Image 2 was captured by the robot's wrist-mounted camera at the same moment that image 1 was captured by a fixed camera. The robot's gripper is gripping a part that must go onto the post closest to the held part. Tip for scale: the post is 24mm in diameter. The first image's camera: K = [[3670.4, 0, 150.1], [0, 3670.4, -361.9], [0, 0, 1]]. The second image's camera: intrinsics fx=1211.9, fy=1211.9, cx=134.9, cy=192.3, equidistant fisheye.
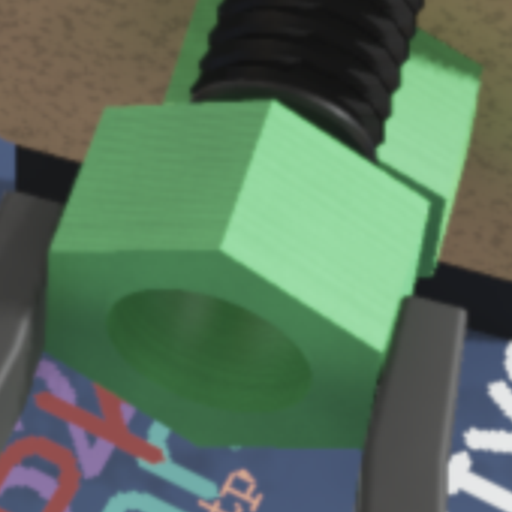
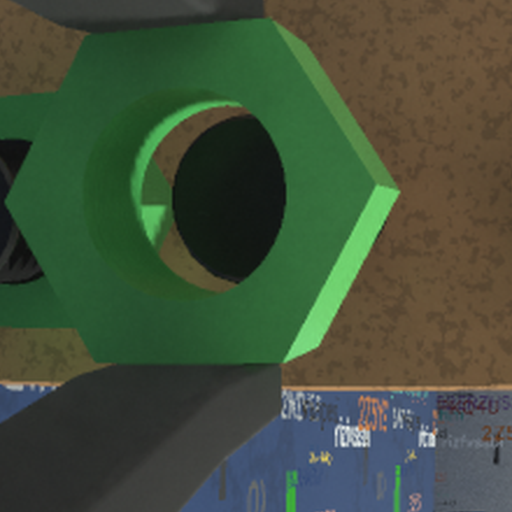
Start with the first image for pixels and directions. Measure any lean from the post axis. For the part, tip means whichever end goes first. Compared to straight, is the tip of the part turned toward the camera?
No
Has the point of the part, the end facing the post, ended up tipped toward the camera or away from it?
Away from it
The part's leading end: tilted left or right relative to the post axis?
Right
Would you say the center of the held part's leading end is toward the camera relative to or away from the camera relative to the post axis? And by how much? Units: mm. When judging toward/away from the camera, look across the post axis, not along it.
0.1 mm toward
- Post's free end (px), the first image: [278, 144]
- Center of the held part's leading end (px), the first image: [259, 204]
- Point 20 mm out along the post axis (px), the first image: [232, 292]
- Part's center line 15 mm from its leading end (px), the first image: [222, 311]
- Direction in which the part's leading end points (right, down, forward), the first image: [0.30, -0.72, 0.63]
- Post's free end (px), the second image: [248, 198]
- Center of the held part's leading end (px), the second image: [229, 198]
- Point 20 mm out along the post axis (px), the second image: [195, 198]
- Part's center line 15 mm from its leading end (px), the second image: [195, 195]
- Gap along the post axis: 8.3 mm
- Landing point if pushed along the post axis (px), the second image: [249, 198]
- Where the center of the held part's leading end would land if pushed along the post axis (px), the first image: [278, 144]
